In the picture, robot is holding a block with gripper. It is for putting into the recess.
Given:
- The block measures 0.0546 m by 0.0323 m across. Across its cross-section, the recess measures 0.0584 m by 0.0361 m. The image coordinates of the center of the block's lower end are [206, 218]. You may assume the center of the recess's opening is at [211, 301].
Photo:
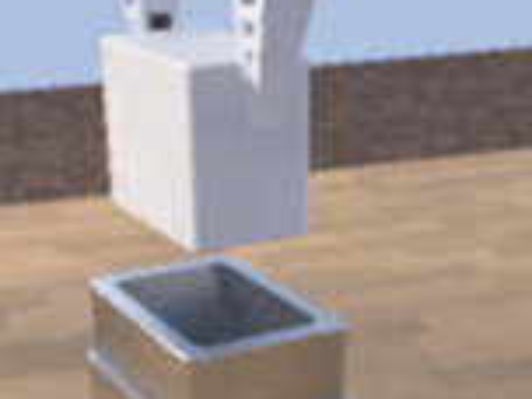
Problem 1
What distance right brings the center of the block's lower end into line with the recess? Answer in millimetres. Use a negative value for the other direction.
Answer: +0.4
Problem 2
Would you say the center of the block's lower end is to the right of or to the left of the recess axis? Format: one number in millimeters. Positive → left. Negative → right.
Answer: +0.4
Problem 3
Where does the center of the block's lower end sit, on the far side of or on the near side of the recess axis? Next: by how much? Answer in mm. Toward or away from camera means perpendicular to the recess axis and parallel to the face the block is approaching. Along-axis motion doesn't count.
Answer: Can't tell exactly from this view: somewhere between 6.0 mm to the near side and 6.0 mm to the far side. I'd look again from closer, or from another side.
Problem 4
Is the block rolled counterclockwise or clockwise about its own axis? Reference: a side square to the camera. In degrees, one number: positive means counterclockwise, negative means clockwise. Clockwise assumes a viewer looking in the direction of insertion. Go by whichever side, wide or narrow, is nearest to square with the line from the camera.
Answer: +26
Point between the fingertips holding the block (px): [207, 104]
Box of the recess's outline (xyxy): [109, 260, 323, 350]
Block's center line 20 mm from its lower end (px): [203, 143]
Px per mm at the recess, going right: 3.7
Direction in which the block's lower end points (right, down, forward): [0.02, 0.90, 0.43]
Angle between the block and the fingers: 2°
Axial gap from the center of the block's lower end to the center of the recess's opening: 23.1 mm
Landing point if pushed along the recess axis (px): [209, 300]
